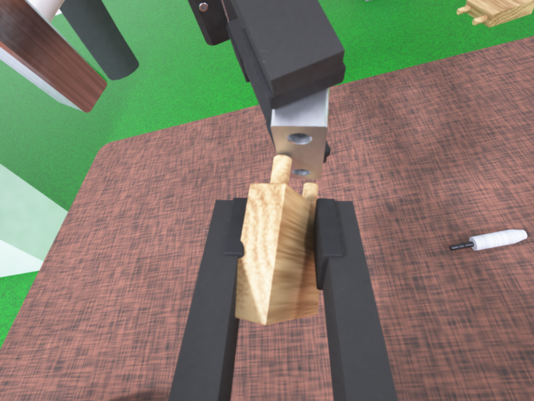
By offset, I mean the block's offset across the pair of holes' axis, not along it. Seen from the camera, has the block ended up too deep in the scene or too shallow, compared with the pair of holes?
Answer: Too deep
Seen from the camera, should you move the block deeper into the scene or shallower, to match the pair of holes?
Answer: Shallower
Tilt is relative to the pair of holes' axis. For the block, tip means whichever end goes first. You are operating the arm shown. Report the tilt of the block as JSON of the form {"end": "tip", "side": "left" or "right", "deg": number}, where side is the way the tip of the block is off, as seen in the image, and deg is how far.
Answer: {"end": "tip", "side": "right", "deg": 4}
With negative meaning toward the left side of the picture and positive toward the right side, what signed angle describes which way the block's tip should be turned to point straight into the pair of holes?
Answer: -4°
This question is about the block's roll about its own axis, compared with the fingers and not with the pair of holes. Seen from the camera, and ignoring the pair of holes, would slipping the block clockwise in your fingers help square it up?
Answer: Yes
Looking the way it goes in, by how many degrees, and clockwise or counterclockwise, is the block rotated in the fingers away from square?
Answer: It's rotated 25° counterclockwise away from square.
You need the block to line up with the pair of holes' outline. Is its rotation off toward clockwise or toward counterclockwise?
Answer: It's off toward counterclockwise.
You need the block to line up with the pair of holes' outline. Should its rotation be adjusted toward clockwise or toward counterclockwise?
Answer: It should be adjusted toward clockwise.
